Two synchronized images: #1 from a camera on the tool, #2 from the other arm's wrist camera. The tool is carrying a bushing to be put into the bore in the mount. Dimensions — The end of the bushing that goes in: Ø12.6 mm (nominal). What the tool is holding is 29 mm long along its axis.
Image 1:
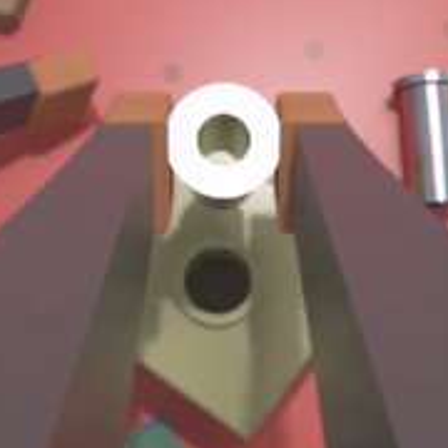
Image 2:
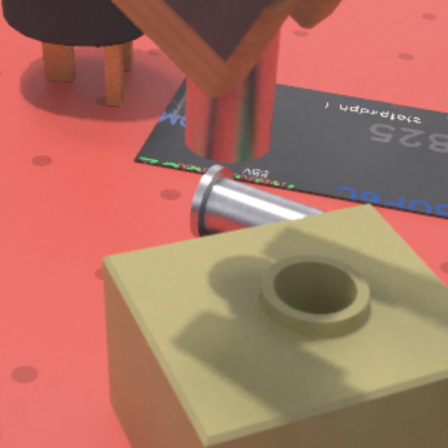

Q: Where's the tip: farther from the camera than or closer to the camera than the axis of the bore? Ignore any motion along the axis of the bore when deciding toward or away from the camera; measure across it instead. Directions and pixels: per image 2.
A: farther
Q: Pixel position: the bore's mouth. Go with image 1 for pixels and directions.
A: [217, 280]
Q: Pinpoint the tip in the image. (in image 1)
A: [221, 175]
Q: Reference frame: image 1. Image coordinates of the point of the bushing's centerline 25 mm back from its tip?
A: [223, 145]
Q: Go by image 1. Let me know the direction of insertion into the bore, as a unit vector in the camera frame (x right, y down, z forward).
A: [0.00, 0.21, 0.98]
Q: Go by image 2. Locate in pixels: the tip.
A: [227, 140]
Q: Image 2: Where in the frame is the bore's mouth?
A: [315, 287]
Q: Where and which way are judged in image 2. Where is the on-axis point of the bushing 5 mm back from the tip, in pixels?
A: [229, 109]
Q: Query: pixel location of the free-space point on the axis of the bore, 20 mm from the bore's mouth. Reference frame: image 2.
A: [331, 174]
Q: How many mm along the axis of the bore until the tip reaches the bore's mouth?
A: 19.0 mm
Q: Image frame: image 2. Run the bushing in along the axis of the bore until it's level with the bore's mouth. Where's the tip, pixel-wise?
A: [222, 247]
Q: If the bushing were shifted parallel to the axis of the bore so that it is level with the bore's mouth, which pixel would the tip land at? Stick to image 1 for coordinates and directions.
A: [221, 192]
